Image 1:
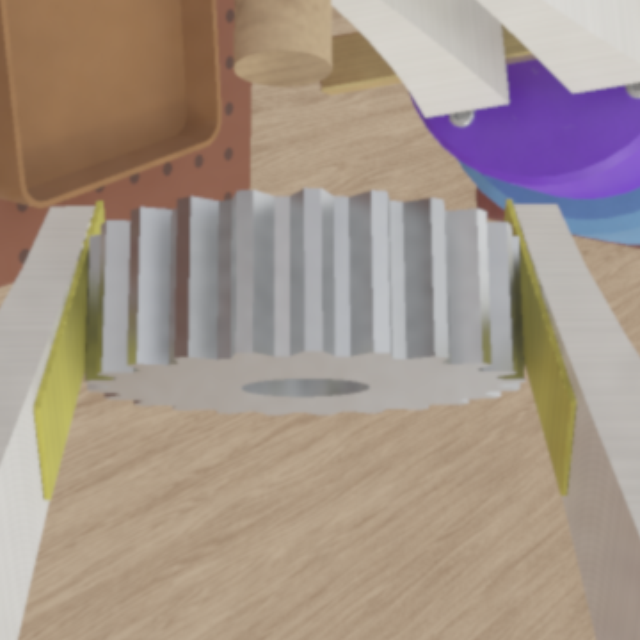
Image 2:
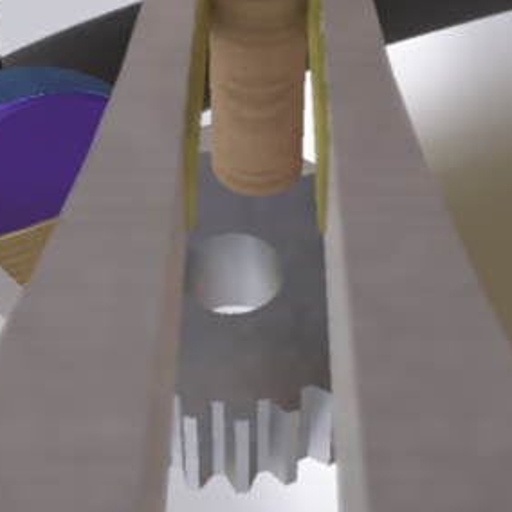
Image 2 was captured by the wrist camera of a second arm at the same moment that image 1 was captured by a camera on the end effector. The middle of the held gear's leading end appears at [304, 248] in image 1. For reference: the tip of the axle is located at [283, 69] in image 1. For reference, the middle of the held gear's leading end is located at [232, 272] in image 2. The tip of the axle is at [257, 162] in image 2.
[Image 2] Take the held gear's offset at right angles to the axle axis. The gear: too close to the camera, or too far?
Too far

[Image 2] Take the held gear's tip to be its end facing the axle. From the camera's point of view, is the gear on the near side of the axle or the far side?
The far side.
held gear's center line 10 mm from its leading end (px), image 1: [305, 343]
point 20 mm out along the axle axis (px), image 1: [283, 246]
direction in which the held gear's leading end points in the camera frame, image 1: [-0.01, -0.97, 0.23]
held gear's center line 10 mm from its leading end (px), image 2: [233, 322]
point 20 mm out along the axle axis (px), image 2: [257, 275]
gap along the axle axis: 20.9 mm
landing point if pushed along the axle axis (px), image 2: [231, 154]
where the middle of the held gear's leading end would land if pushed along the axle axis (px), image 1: [303, 60]
